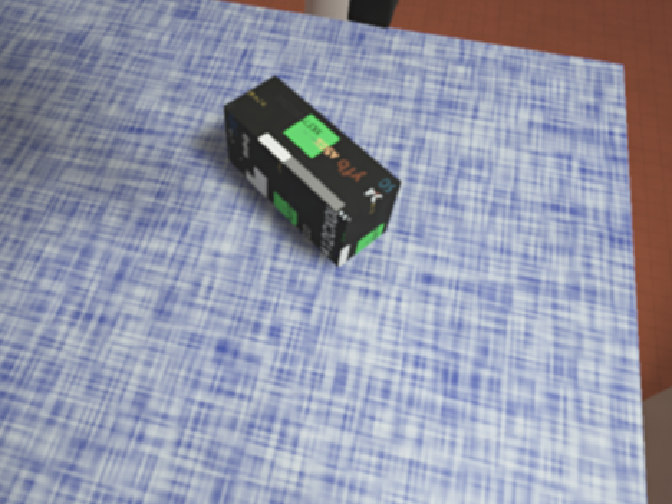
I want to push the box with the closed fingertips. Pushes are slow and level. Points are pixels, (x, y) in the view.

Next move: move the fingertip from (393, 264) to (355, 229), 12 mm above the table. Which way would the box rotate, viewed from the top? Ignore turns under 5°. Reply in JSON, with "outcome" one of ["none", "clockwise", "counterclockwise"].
{"outcome": "none"}
